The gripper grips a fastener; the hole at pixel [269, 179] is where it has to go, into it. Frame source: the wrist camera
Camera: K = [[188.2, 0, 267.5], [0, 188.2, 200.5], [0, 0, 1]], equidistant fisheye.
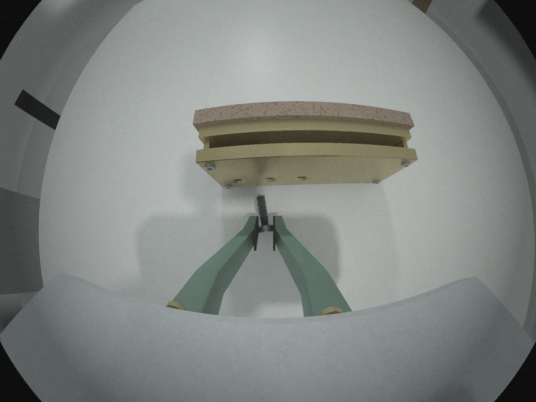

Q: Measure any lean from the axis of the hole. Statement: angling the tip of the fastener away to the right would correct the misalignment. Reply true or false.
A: true
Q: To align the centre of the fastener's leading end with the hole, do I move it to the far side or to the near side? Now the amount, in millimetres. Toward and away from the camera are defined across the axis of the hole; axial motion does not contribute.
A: 7.9 mm to the near side
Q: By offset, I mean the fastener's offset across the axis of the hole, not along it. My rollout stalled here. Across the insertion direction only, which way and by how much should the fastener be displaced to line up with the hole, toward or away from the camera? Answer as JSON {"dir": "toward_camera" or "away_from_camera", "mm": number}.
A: {"dir": "toward_camera", "mm": 7.9}
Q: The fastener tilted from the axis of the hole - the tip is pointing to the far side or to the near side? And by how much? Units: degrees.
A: 1° to the near side
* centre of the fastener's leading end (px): (260, 196)
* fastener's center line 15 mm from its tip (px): (264, 219)
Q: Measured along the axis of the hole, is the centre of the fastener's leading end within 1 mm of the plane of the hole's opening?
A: no
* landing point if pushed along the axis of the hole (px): (260, 183)
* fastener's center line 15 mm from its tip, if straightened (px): (260, 219)
